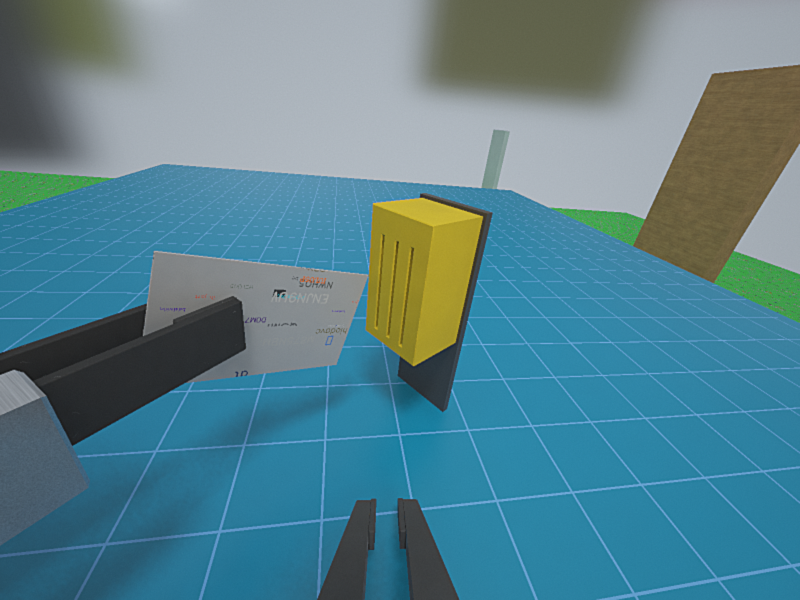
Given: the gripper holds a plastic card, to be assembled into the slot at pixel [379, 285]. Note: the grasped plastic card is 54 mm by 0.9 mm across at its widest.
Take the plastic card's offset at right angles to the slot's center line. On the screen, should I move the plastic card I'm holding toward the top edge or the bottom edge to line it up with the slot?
top
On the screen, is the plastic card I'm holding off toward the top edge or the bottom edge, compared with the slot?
bottom
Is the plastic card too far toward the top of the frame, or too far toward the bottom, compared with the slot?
Too far toward the bottom
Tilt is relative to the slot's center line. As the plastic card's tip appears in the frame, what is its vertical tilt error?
Tip tilted down
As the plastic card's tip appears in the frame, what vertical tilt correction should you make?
Tip tilted up
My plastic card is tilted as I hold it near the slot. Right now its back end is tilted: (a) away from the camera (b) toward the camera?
b
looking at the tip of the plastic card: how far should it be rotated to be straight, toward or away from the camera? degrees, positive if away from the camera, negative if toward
-7°
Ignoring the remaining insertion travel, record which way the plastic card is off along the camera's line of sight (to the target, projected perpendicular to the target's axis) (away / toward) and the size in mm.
Away, 10.1 mm
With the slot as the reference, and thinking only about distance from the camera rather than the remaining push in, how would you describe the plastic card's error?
Further from the camera than the target
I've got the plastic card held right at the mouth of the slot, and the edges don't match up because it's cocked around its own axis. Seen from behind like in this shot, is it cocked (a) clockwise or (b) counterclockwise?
a
